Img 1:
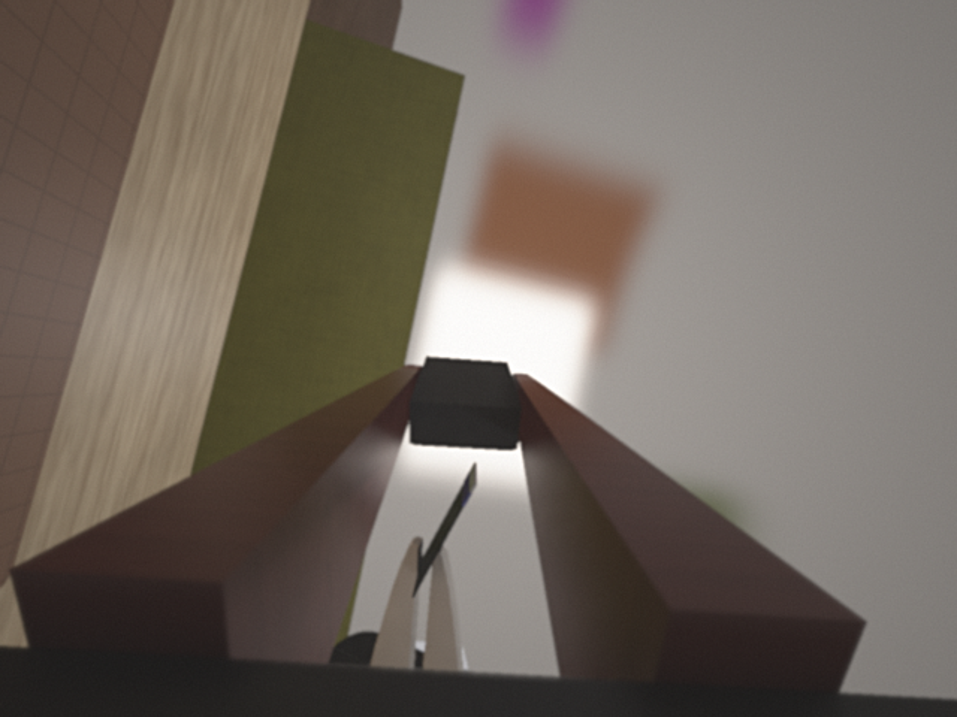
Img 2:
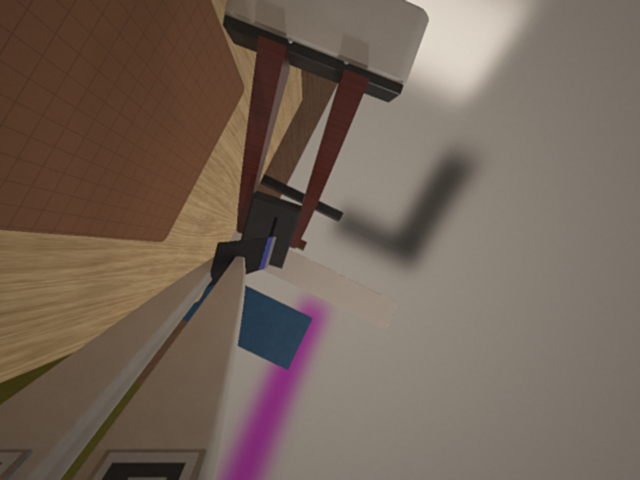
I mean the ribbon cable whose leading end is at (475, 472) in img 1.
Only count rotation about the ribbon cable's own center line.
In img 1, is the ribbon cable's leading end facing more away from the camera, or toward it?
toward
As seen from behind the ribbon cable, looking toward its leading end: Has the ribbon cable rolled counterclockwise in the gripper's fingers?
no
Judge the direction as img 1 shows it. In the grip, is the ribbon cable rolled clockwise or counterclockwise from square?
counterclockwise
